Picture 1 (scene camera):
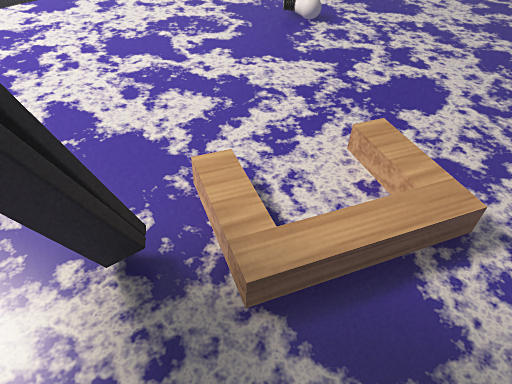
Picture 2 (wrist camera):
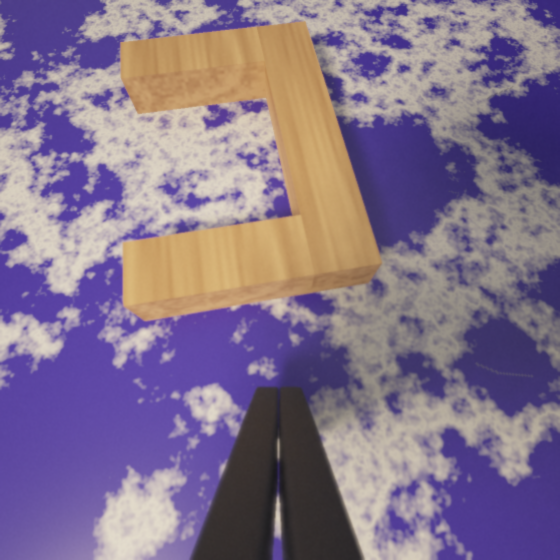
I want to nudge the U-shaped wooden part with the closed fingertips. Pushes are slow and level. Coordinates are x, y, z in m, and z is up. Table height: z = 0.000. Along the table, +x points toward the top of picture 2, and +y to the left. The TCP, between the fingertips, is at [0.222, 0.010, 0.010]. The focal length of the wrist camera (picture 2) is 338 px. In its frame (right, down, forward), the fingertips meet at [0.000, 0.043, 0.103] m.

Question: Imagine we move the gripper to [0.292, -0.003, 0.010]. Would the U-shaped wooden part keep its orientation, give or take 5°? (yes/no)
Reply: no

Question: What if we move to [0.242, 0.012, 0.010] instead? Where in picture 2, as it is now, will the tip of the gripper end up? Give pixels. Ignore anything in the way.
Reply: [271, 351]
